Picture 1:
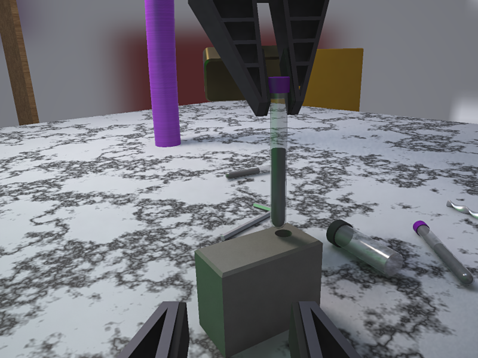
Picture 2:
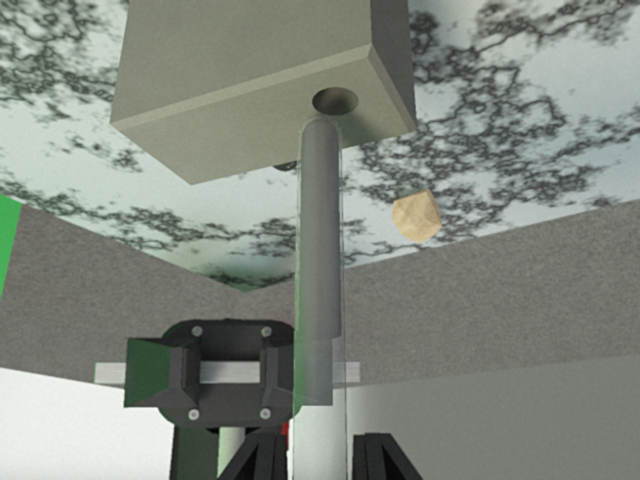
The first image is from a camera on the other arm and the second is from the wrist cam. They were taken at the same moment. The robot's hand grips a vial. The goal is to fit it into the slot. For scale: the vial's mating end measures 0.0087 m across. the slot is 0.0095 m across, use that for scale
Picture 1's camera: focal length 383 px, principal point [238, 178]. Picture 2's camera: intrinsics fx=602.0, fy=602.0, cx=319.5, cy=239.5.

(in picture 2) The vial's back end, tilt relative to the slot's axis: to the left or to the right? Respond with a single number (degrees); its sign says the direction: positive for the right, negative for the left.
0
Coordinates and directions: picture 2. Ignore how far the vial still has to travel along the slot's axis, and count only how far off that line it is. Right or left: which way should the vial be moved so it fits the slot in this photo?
right
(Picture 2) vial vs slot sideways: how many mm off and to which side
3.1 mm, left
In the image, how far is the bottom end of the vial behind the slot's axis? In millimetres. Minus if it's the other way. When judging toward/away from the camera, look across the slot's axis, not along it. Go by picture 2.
+0.4
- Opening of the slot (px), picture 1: [283, 233]
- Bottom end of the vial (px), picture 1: [278, 227]
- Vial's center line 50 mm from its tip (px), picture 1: [278, 138]
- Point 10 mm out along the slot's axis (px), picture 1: [283, 216]
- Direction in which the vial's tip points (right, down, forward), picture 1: [0.03, 0.95, 0.31]
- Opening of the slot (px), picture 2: [335, 101]
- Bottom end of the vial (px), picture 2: [320, 118]
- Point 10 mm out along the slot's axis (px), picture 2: [335, 144]
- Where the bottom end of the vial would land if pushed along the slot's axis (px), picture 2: [320, 103]
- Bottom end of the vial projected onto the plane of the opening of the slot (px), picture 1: [278, 234]
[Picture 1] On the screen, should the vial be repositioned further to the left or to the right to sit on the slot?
It should be repositioned further to the right.
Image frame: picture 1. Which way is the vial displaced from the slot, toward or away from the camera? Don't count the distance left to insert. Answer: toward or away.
toward
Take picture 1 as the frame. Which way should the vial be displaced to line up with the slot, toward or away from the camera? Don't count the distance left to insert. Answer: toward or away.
away
